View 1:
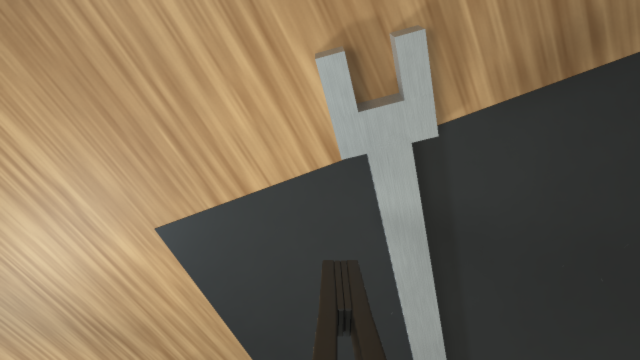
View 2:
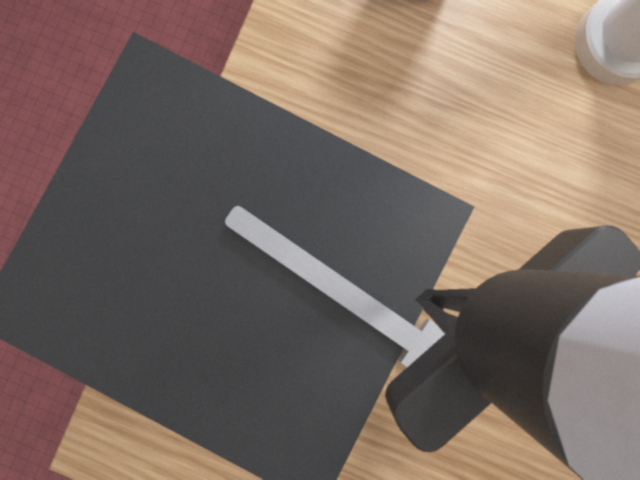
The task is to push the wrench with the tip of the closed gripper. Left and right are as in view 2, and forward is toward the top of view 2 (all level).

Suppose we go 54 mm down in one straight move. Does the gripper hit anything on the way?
No
